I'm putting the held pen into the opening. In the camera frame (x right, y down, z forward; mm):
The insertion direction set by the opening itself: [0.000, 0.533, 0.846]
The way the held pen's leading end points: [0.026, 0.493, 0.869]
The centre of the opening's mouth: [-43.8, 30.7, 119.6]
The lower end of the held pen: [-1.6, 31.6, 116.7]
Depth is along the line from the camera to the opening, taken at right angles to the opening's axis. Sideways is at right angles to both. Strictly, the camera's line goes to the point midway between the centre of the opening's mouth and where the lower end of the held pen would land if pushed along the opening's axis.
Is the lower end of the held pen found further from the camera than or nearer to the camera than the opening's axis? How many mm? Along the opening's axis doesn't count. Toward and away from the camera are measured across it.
24.2 mm nearer
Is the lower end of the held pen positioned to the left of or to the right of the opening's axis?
right
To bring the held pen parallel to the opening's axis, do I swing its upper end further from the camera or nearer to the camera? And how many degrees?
1° further
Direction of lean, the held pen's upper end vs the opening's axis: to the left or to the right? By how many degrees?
3° left
